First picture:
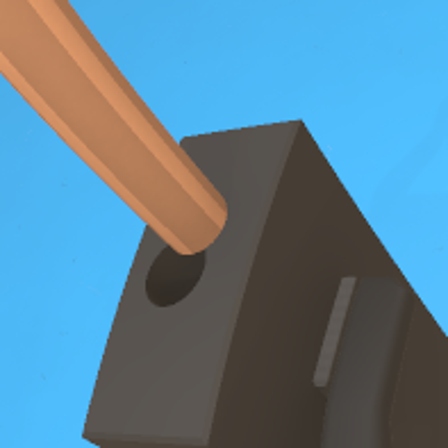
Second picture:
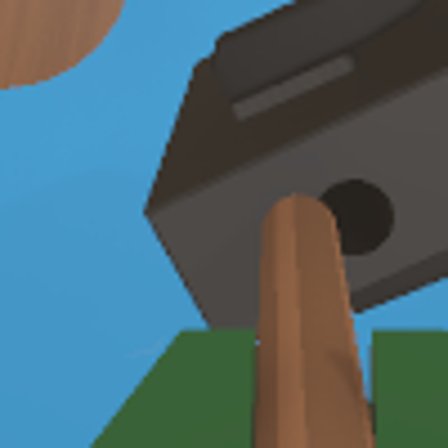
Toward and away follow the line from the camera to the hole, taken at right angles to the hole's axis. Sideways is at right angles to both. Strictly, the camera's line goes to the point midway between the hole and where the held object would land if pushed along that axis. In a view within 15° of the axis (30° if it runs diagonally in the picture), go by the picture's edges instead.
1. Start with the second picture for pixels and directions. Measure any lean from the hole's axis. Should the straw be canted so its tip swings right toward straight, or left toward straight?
Right

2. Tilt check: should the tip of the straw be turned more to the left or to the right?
right

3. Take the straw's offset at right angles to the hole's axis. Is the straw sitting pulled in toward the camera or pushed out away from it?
Pushed out away from the camera, 1.4 mm.

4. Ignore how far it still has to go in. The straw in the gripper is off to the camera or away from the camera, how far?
Away from the camera, 1.4 mm.

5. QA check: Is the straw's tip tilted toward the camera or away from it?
The tip is tilted 7° away from the camera.

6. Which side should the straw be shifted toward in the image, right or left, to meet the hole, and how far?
Right, 5.8 mm
